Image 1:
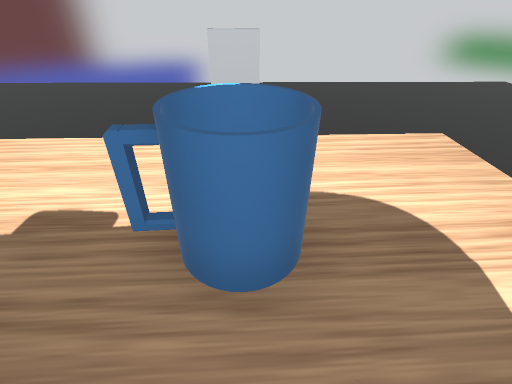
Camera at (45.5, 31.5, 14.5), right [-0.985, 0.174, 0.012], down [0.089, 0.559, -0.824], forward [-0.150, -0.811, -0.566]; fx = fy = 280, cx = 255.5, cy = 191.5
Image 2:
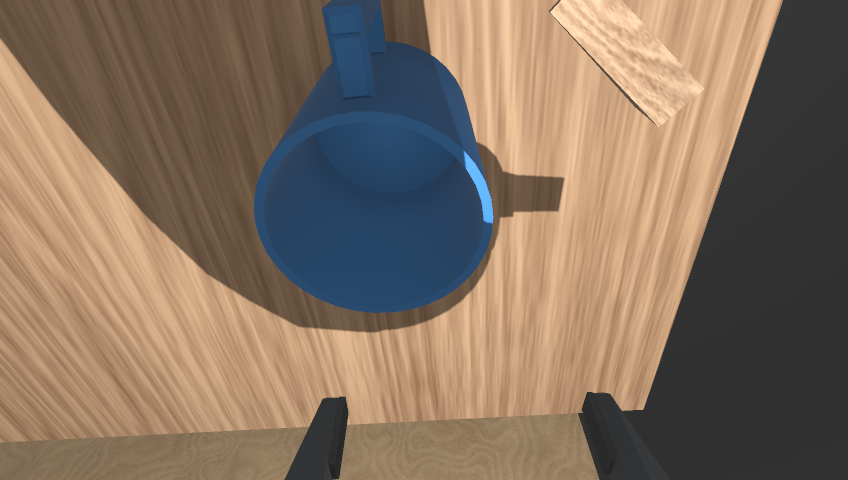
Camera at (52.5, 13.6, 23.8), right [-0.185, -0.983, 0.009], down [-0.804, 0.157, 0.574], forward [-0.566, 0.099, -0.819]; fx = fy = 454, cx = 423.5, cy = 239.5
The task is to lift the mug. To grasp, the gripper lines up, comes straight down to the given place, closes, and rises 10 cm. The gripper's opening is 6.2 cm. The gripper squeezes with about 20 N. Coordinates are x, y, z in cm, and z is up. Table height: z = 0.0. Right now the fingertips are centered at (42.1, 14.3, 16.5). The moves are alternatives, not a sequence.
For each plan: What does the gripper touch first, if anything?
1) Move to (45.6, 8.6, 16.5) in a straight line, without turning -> Nothing
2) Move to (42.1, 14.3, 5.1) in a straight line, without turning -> Nothing
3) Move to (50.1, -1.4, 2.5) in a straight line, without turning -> Nothing
